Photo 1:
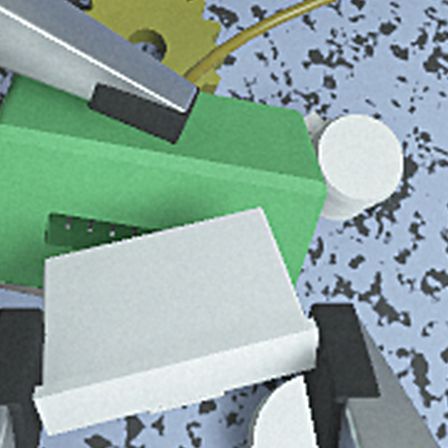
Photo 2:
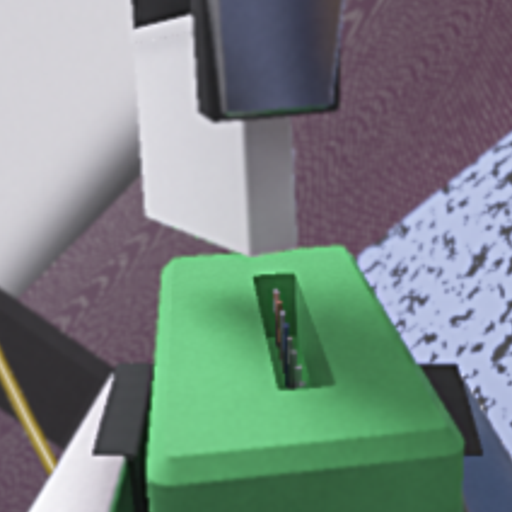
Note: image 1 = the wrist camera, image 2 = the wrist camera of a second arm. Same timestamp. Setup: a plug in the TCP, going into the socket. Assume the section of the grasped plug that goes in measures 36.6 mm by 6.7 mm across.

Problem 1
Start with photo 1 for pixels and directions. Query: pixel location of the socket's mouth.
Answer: (144, 244)

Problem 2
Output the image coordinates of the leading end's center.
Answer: (157, 247)

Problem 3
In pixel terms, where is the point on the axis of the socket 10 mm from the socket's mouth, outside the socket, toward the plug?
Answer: (143, 278)

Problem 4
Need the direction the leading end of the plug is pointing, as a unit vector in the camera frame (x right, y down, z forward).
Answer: [-0.16, -0.46, 0.88]

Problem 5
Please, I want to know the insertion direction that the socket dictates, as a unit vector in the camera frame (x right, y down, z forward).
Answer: [-0.03, -0.44, 0.90]

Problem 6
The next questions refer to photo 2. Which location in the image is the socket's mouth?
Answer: (287, 321)

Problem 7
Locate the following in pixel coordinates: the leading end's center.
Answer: (211, 231)

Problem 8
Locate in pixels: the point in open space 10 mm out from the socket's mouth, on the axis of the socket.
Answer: (285, 256)

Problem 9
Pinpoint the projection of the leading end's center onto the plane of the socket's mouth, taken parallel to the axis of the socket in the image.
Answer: (217, 325)

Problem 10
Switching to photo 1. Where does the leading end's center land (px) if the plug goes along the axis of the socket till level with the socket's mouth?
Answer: (158, 199)

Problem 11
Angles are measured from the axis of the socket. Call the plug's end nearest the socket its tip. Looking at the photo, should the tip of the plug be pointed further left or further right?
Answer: It should be pointed further right.

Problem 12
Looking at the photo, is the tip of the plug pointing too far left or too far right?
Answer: It's pointing too far left.

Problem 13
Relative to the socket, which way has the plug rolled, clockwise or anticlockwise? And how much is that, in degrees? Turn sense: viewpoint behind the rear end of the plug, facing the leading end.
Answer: 23° anticlockwise

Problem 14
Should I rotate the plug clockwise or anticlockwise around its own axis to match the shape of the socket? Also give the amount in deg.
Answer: 23° clockwise

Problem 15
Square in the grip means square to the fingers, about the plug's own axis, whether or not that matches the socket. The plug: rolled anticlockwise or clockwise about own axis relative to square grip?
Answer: Anticlockwise

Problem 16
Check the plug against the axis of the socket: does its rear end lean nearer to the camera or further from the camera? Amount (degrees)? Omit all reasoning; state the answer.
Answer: 1° further

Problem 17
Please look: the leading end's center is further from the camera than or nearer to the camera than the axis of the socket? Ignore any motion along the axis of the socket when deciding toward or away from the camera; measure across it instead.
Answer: Nearer

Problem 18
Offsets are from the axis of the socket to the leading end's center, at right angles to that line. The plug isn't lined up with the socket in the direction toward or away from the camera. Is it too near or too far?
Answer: Too near

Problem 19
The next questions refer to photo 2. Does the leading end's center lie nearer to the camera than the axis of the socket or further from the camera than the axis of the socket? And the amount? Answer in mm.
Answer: 0.0 mm
